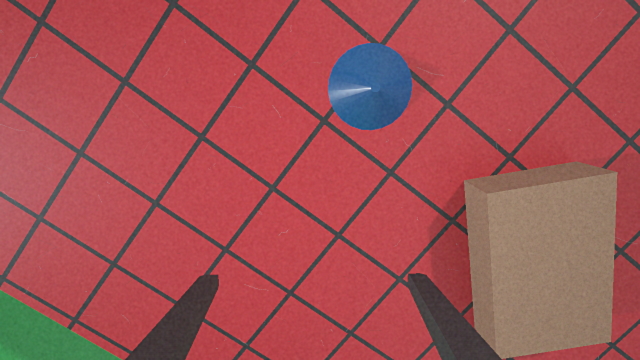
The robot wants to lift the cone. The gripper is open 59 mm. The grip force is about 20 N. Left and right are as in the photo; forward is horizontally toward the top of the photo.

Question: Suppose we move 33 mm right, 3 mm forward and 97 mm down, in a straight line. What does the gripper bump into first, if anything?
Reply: Nothing
